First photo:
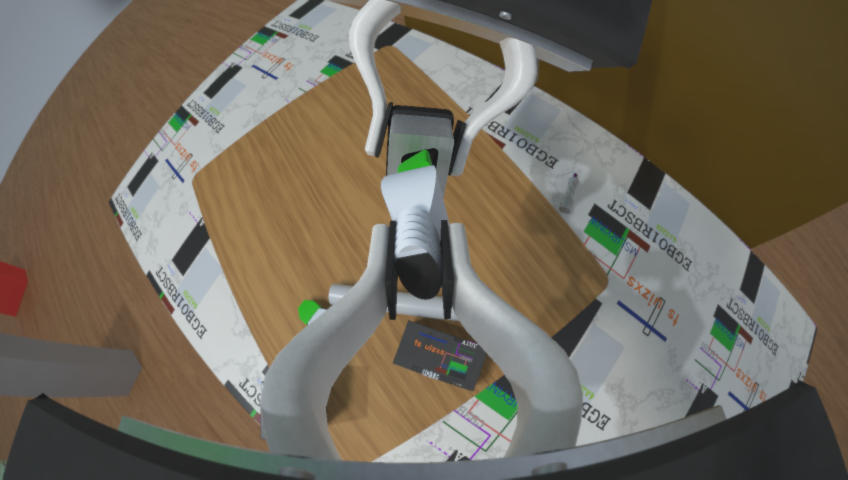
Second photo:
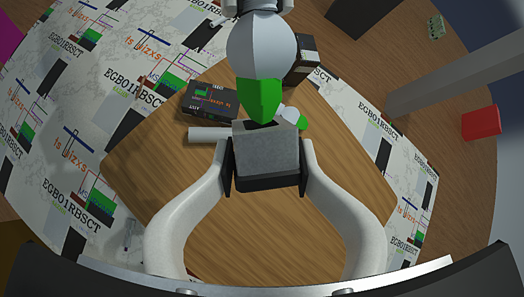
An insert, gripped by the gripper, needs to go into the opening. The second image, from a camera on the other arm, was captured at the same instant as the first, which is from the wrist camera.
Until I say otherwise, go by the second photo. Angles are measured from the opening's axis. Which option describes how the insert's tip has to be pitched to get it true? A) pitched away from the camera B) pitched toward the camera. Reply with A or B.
B
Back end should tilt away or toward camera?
away
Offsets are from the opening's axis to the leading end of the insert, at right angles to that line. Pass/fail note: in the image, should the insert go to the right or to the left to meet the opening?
To the left
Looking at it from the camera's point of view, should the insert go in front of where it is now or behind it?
behind
